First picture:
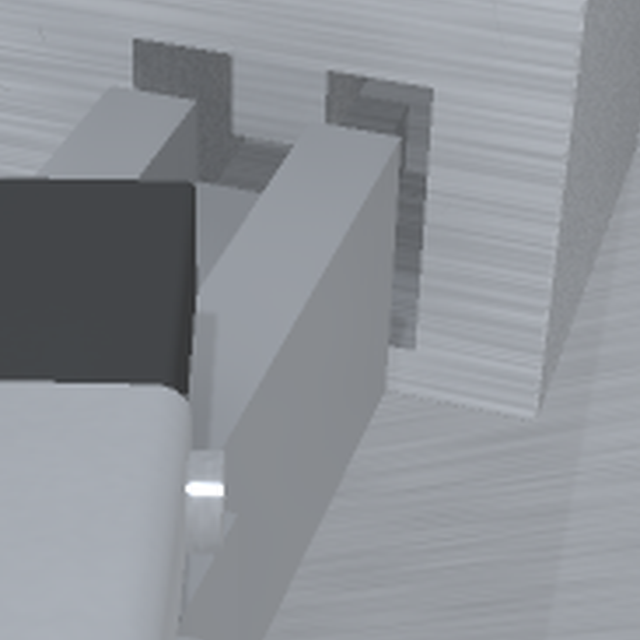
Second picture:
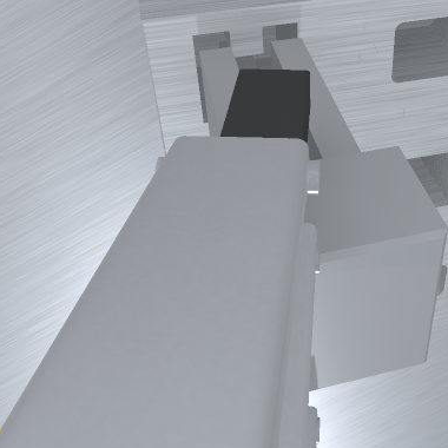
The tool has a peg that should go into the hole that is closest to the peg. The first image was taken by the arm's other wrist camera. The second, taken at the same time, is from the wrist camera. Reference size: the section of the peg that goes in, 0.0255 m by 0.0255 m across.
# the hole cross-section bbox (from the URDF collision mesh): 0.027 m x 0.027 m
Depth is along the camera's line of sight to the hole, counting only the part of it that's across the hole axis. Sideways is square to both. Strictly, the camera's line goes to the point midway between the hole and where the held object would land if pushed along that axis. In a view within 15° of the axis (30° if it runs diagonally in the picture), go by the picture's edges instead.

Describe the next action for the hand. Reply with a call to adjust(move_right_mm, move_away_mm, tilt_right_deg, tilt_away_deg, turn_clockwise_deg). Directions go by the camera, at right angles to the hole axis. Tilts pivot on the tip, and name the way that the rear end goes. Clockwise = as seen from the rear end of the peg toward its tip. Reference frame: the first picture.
adjust(-0.1, -0.2, 0, 0, 0)
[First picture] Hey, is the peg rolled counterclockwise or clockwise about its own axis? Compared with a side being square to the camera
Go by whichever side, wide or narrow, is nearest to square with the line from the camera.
counterclockwise
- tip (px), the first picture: (256, 234)
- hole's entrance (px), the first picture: (277, 198)
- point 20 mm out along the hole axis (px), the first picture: (201, 321)
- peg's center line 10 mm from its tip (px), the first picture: (216, 295)
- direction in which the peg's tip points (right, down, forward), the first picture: [0.34, -0.57, 0.75]
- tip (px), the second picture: (253, 85)
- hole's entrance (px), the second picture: (249, 74)
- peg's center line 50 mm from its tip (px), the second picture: (300, 214)
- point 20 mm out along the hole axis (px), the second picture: (263, 116)
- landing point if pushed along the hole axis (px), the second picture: (249, 73)
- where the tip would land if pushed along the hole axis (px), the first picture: (277, 200)
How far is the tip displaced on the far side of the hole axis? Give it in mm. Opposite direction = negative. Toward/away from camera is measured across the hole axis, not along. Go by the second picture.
0
